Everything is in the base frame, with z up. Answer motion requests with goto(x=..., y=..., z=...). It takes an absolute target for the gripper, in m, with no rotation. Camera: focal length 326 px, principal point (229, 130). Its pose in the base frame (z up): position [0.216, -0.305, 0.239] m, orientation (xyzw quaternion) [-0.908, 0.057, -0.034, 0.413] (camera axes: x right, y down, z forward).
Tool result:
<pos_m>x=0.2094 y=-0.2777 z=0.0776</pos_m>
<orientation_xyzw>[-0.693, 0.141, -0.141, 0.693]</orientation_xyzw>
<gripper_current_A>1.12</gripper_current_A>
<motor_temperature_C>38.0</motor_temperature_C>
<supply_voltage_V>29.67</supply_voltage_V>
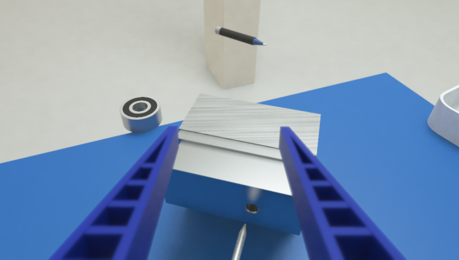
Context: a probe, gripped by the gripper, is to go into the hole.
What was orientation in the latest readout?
[-0.693, 0.141, -0.141, 0.693]
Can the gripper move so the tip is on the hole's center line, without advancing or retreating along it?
goto(x=0.2110, y=-0.2784, z=0.0820)
